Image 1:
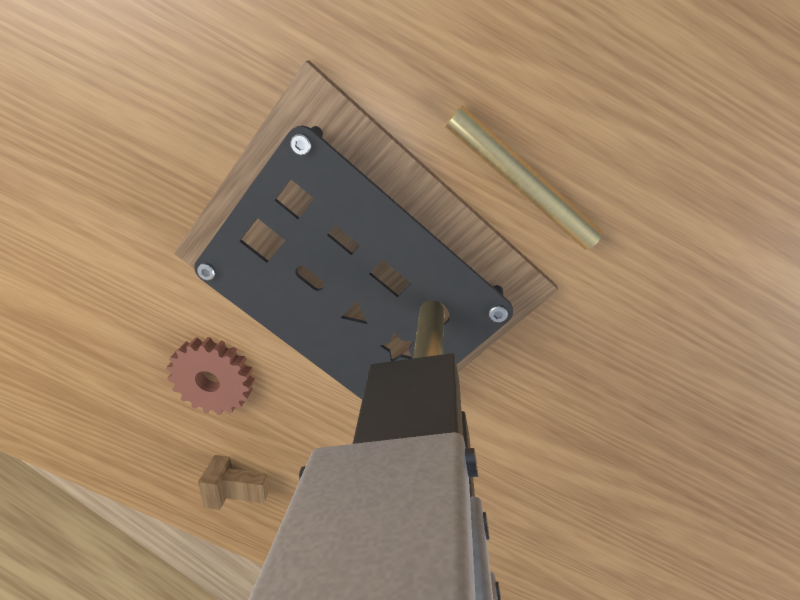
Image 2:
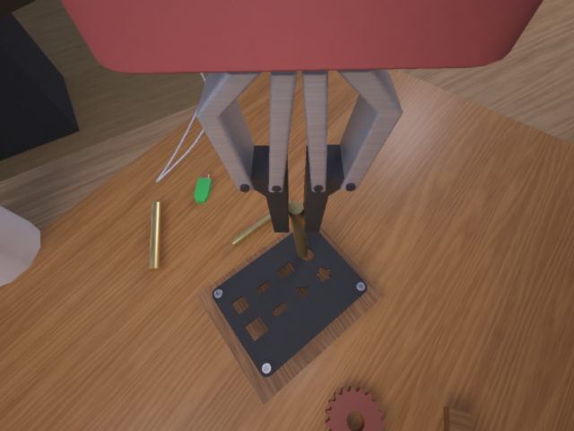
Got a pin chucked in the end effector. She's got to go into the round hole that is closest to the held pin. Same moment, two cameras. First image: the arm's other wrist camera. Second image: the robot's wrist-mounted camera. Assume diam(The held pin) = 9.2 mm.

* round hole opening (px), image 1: (434, 315)
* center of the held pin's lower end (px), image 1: (431, 311)
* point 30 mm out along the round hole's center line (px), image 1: (427, 361)
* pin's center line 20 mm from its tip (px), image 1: (429, 336)
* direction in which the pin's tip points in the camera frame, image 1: [0.09, -0.39, 0.92]
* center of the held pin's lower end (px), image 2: (302, 252)
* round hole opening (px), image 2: (306, 254)
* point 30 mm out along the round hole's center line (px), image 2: (308, 240)
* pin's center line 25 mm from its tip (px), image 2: (300, 239)
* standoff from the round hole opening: 3.6 mm
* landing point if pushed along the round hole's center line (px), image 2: (302, 254)
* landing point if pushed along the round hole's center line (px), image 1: (432, 307)
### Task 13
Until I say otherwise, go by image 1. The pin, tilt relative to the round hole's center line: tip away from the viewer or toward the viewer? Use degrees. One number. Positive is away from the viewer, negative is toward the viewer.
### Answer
6
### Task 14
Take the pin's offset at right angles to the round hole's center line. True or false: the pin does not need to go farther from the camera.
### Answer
False
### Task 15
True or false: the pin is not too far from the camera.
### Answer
True
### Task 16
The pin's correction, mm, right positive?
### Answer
1.1 mm
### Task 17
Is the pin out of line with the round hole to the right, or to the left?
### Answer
left
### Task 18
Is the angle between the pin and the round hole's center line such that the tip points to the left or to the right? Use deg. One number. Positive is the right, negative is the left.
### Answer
-2
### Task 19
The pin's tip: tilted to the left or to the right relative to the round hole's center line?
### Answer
left
